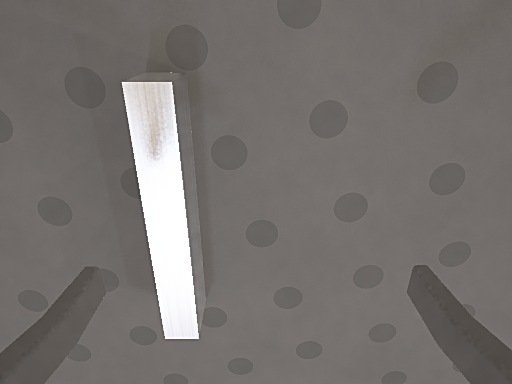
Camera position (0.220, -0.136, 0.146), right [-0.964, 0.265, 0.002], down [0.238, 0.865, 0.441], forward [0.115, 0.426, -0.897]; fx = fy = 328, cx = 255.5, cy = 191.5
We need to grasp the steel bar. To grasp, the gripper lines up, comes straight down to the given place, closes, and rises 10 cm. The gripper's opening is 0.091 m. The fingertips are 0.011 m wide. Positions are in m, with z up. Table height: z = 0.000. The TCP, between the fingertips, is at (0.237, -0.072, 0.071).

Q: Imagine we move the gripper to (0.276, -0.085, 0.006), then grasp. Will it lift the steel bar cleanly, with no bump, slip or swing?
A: Yes.

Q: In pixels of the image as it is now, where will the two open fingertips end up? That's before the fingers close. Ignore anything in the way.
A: (70, 184) and (264, 184)

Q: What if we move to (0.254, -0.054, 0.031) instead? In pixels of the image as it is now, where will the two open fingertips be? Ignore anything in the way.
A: (124, 258) and (334, 257)

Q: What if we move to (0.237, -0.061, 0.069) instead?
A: (120, 304) and (410, 303)
